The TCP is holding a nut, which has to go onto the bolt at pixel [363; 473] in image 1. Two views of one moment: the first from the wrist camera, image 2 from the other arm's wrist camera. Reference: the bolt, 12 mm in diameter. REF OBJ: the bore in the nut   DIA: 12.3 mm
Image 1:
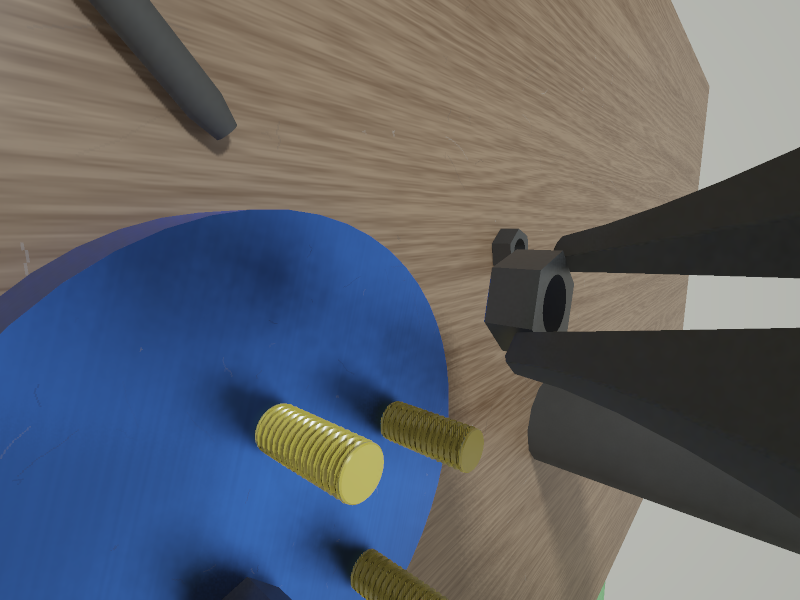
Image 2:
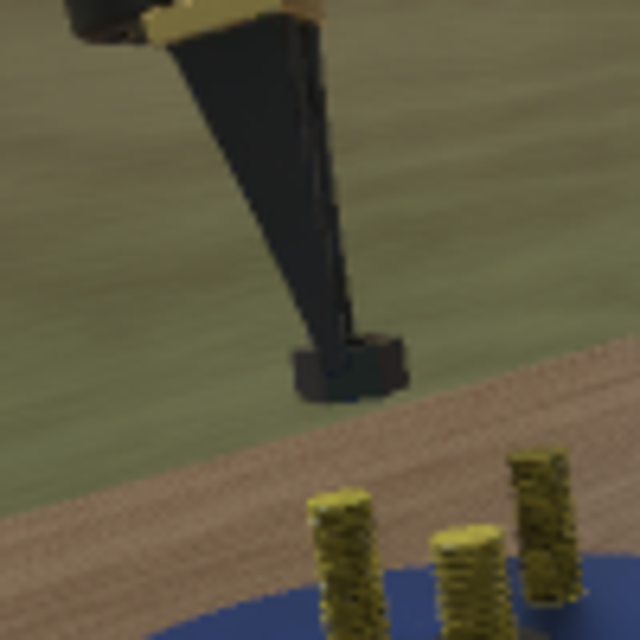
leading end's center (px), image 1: [508, 299]
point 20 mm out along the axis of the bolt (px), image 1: [454, 522]
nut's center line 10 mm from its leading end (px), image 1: [554, 304]
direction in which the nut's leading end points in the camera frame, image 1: [-0.76, -0.10, 0.64]
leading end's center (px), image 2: [353, 394]
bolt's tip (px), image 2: [339, 497]
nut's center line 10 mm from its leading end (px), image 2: [347, 343]
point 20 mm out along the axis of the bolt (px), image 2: [324, 384]
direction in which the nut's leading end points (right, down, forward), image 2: [0.10, 0.99, 0.10]
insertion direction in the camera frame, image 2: [0.10, 0.99, 0.10]
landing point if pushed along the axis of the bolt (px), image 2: [360, 447]
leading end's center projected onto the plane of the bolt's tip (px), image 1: [466, 294]

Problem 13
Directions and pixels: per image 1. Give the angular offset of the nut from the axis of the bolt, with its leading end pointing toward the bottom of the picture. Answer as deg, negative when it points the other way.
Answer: 0

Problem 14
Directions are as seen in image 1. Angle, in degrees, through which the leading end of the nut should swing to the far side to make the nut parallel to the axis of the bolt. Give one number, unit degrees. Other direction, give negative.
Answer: 0

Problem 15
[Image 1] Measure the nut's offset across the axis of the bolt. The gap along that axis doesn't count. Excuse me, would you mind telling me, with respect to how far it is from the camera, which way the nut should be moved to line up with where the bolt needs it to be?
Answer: Nearer the camera

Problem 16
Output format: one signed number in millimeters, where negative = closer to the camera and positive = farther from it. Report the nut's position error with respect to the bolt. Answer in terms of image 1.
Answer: 19.2

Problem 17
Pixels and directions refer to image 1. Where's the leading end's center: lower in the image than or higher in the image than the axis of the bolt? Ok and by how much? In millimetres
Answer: 40.7 mm higher

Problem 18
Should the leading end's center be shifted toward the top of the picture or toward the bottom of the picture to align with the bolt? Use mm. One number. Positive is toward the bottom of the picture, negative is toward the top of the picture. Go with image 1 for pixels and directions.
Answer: +40.7
